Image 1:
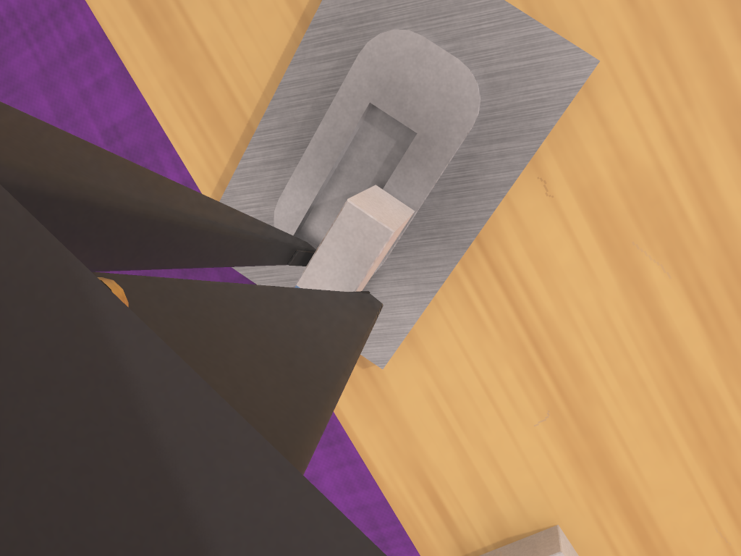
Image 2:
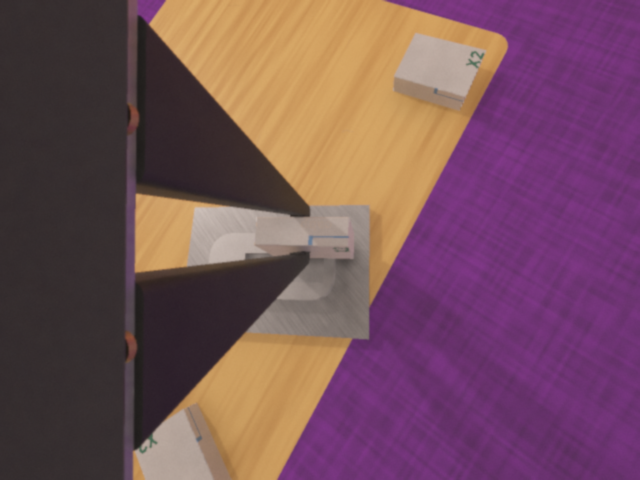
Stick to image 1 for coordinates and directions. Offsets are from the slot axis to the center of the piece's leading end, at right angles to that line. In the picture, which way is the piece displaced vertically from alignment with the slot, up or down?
Down
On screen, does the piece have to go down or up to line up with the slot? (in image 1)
Up
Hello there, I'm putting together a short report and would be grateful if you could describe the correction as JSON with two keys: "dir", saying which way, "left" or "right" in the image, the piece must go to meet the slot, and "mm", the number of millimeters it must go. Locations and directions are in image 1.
{"dir": "left", "mm": 1.3}
